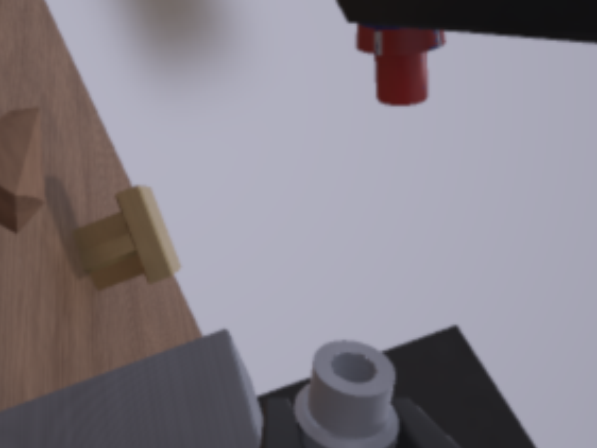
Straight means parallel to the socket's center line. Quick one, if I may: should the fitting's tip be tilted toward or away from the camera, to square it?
Away

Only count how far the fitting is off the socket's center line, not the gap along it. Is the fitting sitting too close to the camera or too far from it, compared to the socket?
Too close

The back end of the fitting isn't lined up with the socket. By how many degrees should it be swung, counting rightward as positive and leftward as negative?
+11°

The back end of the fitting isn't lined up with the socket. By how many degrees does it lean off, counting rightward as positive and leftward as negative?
-11°

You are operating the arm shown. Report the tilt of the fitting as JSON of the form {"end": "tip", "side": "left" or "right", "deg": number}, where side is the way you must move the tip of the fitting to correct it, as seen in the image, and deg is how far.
{"end": "tip", "side": "left", "deg": 11}
